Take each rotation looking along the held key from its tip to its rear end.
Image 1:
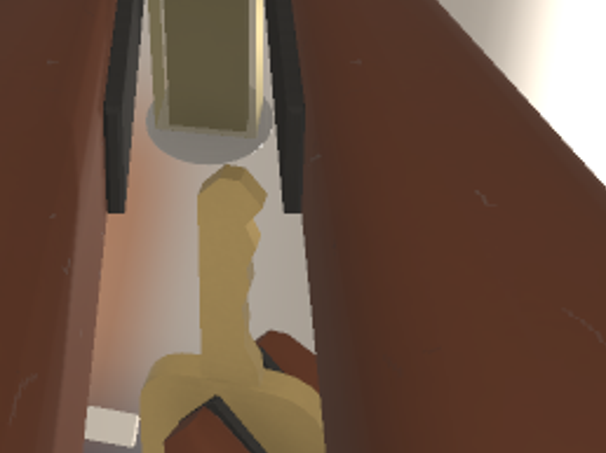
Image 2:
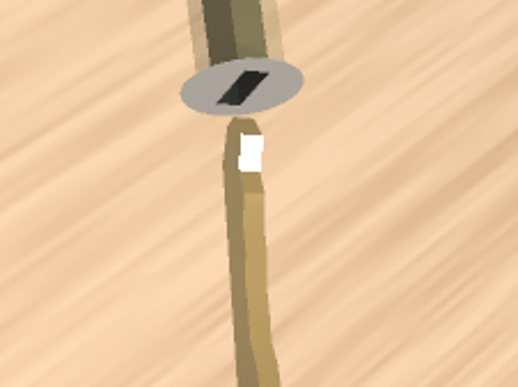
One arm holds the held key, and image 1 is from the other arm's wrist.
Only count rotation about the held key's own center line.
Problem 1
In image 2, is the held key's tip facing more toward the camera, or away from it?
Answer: away
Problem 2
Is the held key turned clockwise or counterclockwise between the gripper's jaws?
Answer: counterclockwise
